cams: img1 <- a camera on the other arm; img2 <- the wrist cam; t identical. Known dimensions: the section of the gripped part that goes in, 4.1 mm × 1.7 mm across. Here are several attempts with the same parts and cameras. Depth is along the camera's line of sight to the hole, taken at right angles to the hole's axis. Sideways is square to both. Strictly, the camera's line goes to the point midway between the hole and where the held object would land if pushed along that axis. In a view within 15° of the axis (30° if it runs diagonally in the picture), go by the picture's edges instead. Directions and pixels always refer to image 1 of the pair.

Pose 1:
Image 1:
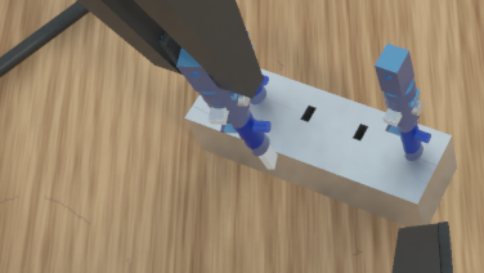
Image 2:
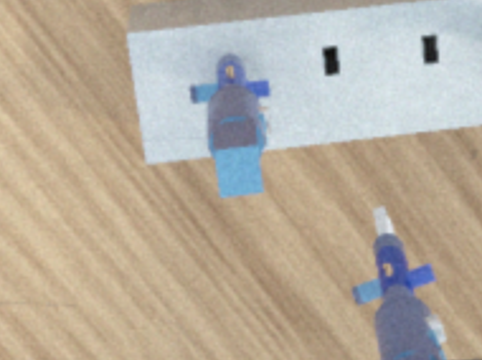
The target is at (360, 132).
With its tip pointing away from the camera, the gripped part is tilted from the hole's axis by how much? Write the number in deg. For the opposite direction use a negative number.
2
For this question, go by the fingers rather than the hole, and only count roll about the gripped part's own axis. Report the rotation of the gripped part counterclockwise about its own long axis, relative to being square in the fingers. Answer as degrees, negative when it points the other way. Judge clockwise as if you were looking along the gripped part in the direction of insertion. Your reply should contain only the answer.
17
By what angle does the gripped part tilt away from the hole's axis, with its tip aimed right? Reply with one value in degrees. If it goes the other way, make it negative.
5
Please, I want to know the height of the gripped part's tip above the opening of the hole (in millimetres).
13.9 mm

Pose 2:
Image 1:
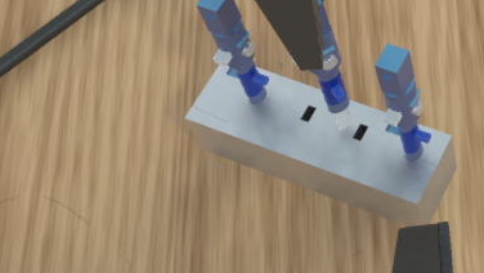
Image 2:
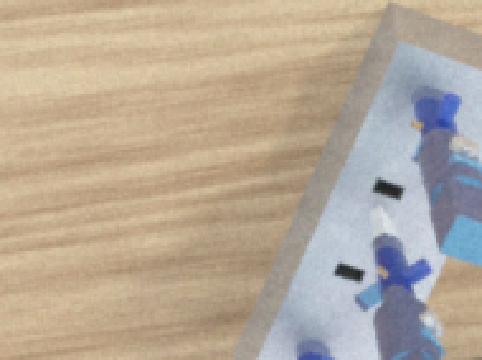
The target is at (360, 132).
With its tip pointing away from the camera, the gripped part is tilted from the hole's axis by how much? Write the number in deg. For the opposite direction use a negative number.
0
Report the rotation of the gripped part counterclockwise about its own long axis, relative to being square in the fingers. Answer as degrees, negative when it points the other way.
30
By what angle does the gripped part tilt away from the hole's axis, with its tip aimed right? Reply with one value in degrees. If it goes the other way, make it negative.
0
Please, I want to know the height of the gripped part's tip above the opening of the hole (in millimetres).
2.2 mm
